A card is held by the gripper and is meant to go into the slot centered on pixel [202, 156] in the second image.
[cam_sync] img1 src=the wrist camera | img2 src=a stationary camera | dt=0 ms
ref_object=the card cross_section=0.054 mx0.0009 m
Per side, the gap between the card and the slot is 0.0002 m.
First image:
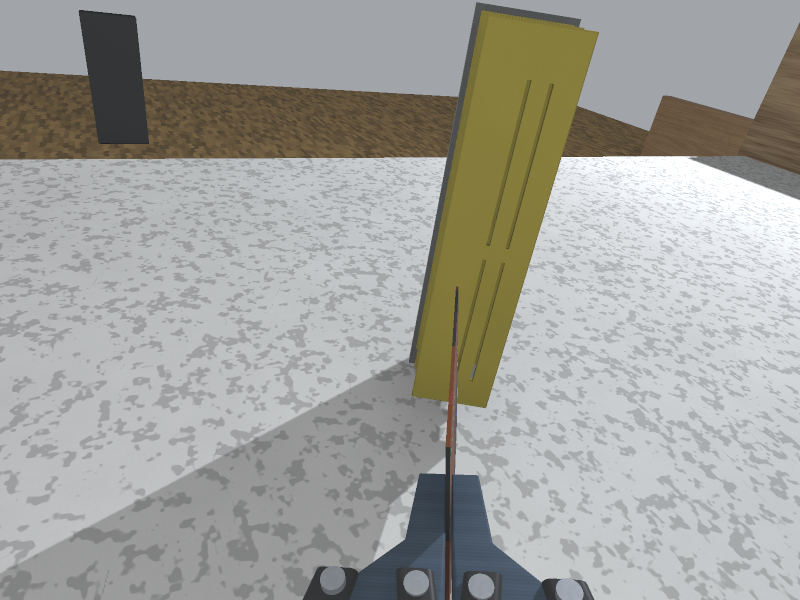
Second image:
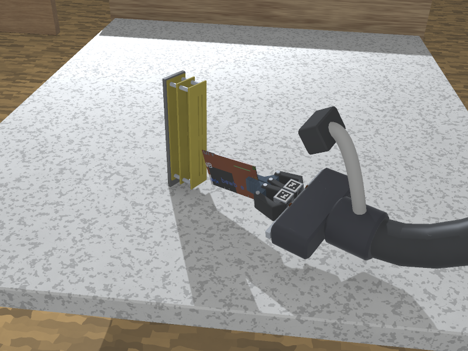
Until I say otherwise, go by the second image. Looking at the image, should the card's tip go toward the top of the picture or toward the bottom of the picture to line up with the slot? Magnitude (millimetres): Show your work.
Leading end at (206, 167), slot at (202, 156)
Gap along the axis ≈ 16.3 mm
Pushed straight in, it lands at (197, 162)
Its miss has a component of 7.9 px toward the bottom of the picture
Scale that way ≈ 0.77 px/mm
Offset = 7.9 / 0.77 = 10.3 mm
So: up, 10.3 mm
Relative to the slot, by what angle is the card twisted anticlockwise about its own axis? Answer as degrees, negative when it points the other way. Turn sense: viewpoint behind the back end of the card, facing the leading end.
+11
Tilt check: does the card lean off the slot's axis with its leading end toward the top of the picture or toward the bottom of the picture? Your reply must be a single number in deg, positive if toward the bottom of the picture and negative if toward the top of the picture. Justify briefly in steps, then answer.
Leading end at (206, 167)
50 mm back along its center line: (236, 177)
If it were straight, that would be at (238, 180)
The difference has a component of 2.9 px toward the top of the picture
At about 0.82 px/mm, that's 2.9 / 0.82 = 3.5 mm
Its back end leans asin(3.5 / 50) = 4° that way, so its leading end points toward the bottom of the picture
So: +4
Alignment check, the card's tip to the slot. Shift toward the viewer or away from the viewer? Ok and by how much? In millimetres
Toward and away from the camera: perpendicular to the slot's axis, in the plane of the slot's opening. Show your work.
The second image: leading end at (206, 167), slot at (202, 156)
The first image: leading end at (456, 357), slot at (486, 326)
Let g be the gap along the axis, d the offset away from the second image's camera, and s the offset downward in the second image
s ≈ 10.3 mm
In the second image it looks 10.4 mm out along the axis: 0.83 g + 0.56 d - 0.01 s = 10.4
In the first image it looks -11.6 mm across the axis (right is positive): 0.56 d - 0.83 s = -11.6
Solving: g = 16.3 mm, d = -5.4 mm
So: away, 5.4 mm
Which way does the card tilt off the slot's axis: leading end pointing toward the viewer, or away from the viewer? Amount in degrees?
away, 8°
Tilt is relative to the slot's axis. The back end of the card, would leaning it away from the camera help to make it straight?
Yes
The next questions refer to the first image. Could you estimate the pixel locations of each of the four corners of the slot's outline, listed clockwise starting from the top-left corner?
(500, 264), (504, 265), (473, 379), (470, 378)
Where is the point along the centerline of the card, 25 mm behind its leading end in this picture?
(454, 395)
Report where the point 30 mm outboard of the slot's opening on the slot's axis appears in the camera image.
(491, 375)
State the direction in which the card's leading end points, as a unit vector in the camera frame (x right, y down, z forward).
[0.12, -0.37, 0.92]
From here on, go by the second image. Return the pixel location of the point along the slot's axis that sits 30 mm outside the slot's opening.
(220, 164)
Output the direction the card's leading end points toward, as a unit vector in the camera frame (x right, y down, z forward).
[-0.75, -0.26, 0.61]
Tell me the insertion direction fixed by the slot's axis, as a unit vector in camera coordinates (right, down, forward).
[-0.79, -0.35, 0.50]
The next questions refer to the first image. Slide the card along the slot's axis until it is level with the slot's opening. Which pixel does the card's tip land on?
(456, 331)
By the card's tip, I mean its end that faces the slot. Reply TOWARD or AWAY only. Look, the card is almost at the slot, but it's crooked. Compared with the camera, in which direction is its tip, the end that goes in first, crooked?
AWAY
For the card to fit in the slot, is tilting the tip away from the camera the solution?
No
